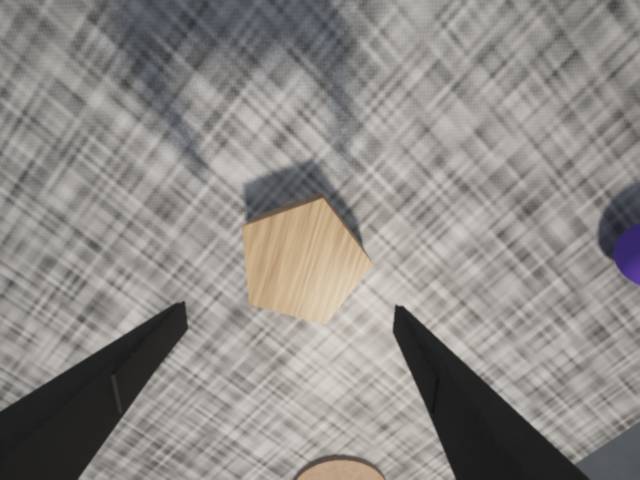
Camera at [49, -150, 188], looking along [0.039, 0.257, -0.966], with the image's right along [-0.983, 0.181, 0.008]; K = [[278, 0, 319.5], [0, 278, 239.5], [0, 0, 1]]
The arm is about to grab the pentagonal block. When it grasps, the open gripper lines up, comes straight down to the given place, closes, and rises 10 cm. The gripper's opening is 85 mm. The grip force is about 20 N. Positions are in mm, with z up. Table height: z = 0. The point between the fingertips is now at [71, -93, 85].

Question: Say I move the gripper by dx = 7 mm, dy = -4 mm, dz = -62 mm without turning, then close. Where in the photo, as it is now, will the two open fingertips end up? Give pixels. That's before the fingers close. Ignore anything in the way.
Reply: [219, 260] and [355, 262]

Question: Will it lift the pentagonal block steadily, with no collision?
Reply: No
